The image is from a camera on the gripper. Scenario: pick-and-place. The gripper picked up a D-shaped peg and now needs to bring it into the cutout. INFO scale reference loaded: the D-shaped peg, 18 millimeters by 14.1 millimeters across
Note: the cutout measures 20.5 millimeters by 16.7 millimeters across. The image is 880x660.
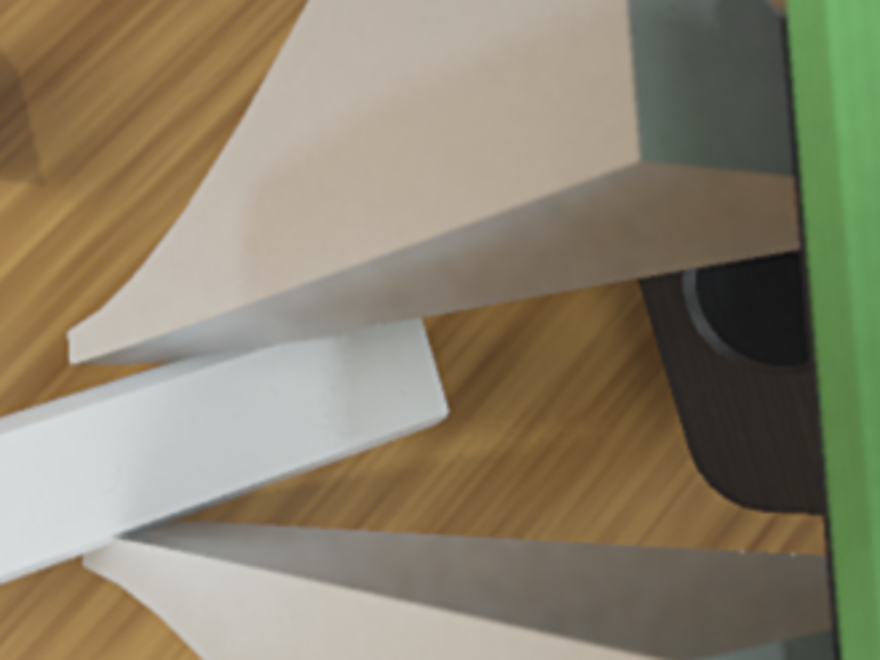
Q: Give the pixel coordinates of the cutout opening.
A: (765, 290)
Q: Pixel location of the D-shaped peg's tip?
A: (406, 360)
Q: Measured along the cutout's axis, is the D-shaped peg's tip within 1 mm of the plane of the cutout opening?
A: No
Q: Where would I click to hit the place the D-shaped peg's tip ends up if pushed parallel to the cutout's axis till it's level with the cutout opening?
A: (673, 273)
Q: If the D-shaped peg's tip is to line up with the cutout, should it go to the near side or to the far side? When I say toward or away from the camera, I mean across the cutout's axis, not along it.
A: Near side
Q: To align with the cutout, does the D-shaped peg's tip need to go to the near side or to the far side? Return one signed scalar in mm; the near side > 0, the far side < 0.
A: +11
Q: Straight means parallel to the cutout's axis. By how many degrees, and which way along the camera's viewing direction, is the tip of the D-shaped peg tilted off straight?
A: 1.6° away from the camera
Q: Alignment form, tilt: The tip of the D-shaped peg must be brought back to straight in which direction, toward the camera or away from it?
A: The tip must be brought back 1.6° toward the camera.
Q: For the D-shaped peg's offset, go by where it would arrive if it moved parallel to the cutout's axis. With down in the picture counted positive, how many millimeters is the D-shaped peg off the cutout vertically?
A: -6 mm
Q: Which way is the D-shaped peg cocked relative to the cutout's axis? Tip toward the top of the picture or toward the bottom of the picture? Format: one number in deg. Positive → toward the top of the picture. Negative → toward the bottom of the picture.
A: +0.9
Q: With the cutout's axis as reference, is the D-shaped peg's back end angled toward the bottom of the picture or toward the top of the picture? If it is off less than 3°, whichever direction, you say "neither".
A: neither
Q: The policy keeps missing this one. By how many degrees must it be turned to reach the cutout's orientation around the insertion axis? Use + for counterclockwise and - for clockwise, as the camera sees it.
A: 1.9°
